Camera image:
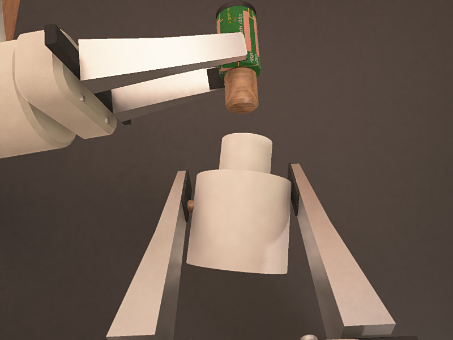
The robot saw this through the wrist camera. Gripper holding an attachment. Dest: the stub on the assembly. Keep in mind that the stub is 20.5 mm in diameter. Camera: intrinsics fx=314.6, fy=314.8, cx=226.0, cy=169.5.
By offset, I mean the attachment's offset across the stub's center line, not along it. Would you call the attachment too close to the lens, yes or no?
Yes
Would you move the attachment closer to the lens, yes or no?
No
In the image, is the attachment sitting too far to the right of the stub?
Yes
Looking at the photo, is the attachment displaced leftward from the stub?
No
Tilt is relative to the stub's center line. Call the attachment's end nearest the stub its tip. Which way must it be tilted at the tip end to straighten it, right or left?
left
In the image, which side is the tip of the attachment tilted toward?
Right
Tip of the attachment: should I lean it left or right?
Left.
